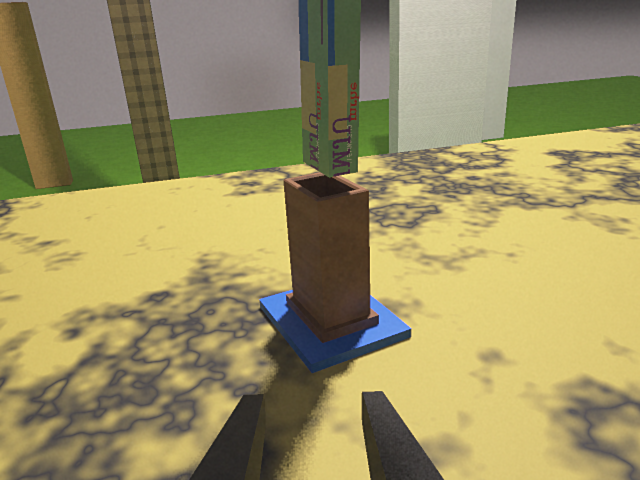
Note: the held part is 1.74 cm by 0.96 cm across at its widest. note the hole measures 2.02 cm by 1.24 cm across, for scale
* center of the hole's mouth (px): [324, 183]
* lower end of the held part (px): [329, 167]
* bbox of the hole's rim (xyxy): [293, 172, 357, 196]
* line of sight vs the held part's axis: 73 degrees
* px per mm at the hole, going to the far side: 1.0
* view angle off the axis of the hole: 72 degrees
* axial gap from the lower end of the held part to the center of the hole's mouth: 6.5 mm
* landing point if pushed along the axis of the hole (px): [330, 187]
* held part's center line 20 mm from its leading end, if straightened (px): [326, 99]
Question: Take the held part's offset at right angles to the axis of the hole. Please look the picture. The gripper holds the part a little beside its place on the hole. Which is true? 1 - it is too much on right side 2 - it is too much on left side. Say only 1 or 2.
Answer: 1
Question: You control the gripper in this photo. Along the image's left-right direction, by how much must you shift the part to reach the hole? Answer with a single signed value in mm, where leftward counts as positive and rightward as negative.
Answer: +1.9 mm
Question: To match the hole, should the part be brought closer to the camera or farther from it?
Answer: Farther
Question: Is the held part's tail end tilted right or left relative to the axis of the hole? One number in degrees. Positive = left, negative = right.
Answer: -2
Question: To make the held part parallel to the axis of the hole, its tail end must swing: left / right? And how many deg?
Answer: left, 2 degrees
